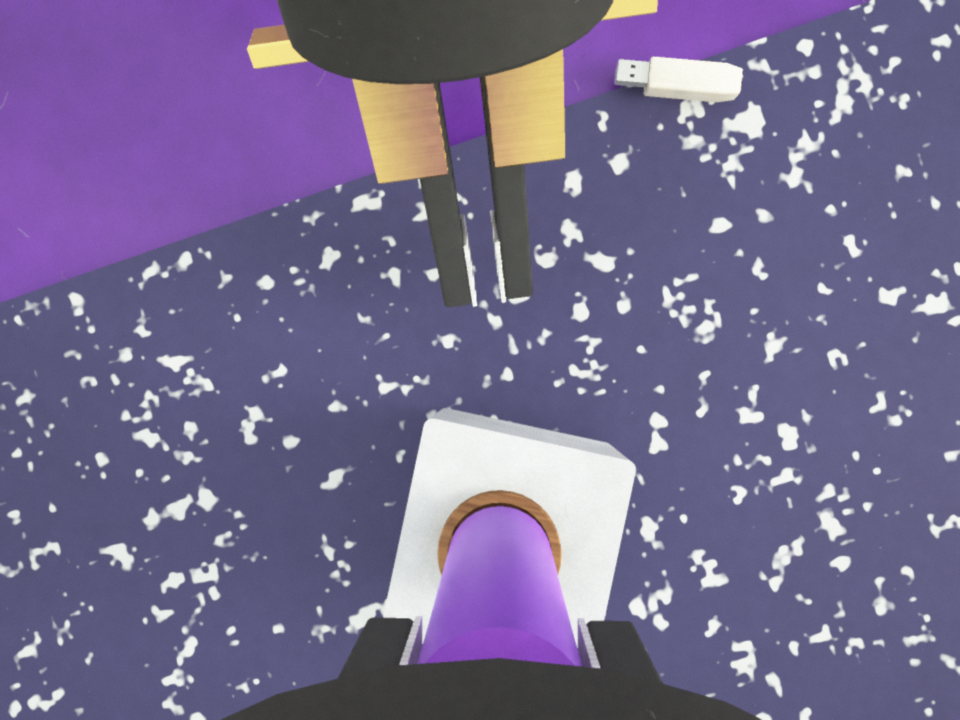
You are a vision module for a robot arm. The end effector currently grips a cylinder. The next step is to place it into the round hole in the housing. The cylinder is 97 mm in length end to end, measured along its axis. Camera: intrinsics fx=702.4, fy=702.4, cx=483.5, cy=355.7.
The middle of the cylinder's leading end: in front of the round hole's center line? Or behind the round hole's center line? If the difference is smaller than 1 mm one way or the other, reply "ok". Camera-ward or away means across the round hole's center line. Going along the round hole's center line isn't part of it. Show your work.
Tip at (499, 558), round hole at (499, 554)
Gap along the axis ≈ 9.8 mm
Pushed straight in, it lands at (500, 549)
Its miss has a component of 5.6 px toward the viewer
Scale that way ≈ 3.16 px/mm
Offset = 5.6 / 3.16 = 1.8 mm
So: In front

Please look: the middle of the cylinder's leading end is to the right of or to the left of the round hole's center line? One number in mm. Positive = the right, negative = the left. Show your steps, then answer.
Tip at (499, 558), round hole at (499, 554)
Gap along the axis ≈ 9.8 mm
Pushed straight in, it lands at (500, 549)
Its miss has a component of 0.7 px to the right
Scale that way ≈ 3.16 px/mm
Offset = 0.7 / 3.16 = 0.2 mm
So: 0.2

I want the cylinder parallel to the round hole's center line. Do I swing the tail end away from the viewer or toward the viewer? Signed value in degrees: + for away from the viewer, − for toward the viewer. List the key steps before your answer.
If it were straight, the cylinder would be seen about 16° from end-on
It's seen about 16° from end-on
Its tail end leans 16 - 16 = 0°
So: 0

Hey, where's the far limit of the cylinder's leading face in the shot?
(498, 609)

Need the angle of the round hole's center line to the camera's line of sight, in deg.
15°

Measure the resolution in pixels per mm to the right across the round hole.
3.2

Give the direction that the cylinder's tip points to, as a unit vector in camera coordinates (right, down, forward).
[0.02, 0.01, 1.00]
